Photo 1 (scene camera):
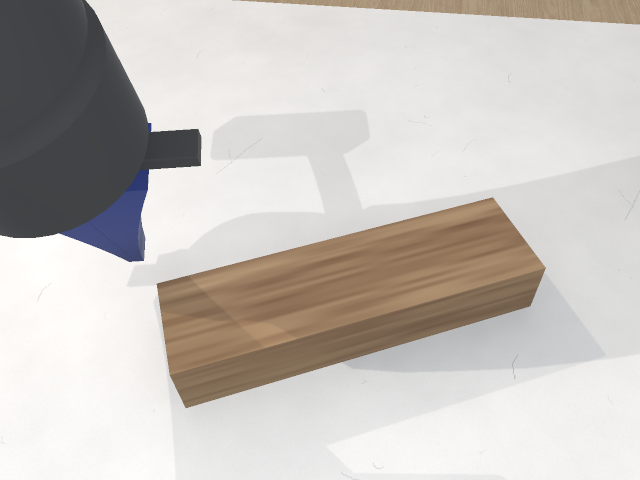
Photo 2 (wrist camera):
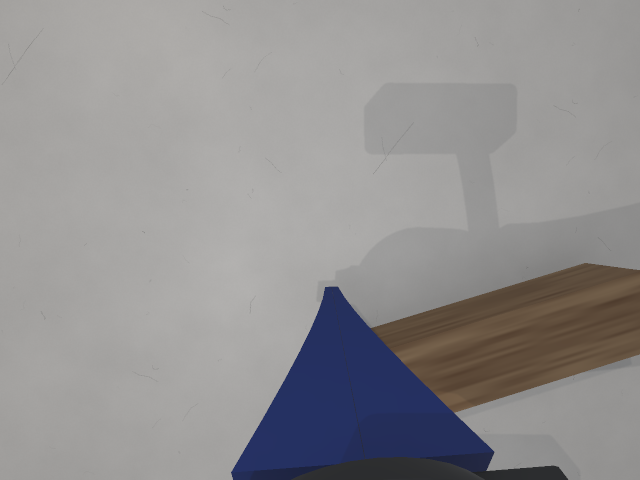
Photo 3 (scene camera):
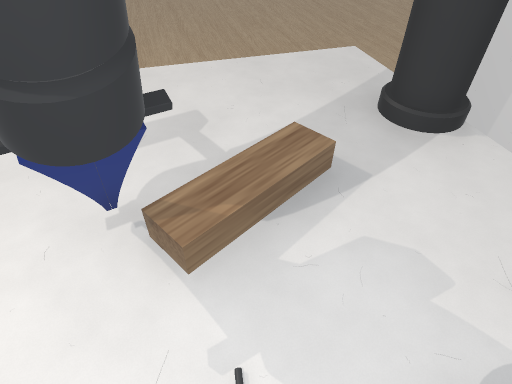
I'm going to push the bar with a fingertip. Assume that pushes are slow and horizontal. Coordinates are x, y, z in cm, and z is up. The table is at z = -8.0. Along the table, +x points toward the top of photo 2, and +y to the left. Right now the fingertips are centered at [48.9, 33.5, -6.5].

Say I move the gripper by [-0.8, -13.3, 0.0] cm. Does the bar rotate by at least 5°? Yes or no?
Yes

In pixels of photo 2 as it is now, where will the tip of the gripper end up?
[560, 304]
